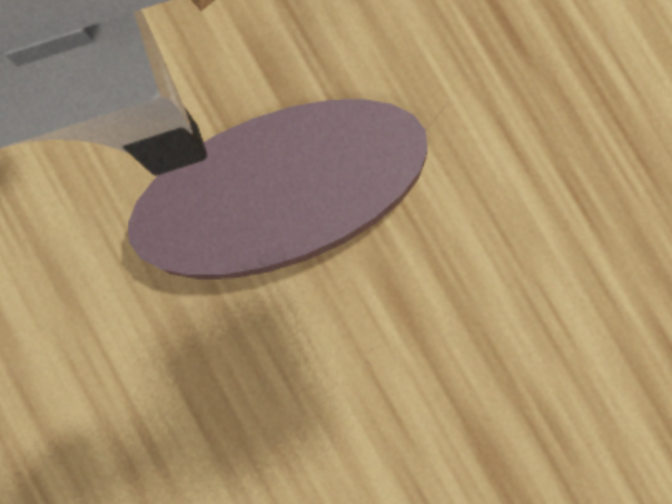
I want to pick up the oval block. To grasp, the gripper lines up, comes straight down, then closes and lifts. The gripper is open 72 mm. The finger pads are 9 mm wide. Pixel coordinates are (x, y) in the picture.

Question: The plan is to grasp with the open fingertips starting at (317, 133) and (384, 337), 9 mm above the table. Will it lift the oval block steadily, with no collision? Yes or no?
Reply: No
